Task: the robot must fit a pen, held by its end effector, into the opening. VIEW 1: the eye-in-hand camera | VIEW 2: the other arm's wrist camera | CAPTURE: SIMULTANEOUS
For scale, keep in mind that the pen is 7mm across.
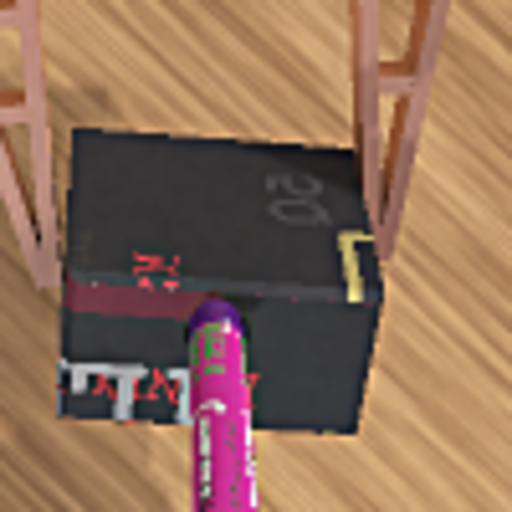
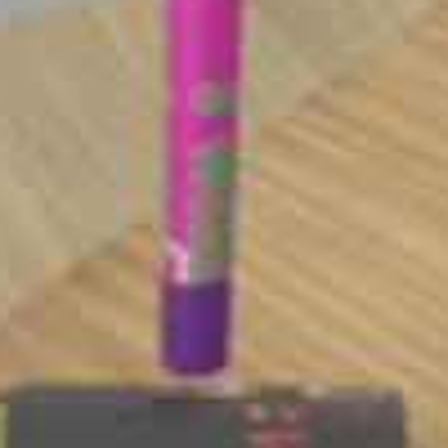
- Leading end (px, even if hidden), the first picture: [215, 321]
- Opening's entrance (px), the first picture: [217, 334]
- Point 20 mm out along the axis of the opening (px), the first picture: [224, 422]
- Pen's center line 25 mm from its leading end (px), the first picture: [219, 388]
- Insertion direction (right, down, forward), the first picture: [-0.02, -0.57, 0.82]
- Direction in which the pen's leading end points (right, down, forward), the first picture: [0.01, -0.33, 0.94]
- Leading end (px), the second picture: [194, 369]
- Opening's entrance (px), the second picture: [190, 400]
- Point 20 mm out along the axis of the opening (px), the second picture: [191, 198]
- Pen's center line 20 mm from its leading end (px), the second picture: [199, 167]
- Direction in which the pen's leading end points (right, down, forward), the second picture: [-0.01, 0.93, 0.37]
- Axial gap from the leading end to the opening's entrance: 3.5 mm
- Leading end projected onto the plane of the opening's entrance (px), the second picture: [194, 404]
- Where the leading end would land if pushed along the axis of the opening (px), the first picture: [214, 307]
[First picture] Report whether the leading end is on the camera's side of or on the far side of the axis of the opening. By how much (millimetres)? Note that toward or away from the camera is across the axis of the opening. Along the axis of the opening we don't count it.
4.5 mm to the camera's side
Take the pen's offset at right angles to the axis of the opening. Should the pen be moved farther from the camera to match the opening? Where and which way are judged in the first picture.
Yes
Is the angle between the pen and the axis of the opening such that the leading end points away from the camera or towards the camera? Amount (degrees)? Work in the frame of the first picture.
15.4° away
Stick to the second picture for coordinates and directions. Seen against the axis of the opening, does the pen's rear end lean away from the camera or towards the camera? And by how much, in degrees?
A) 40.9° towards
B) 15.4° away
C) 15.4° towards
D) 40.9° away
C
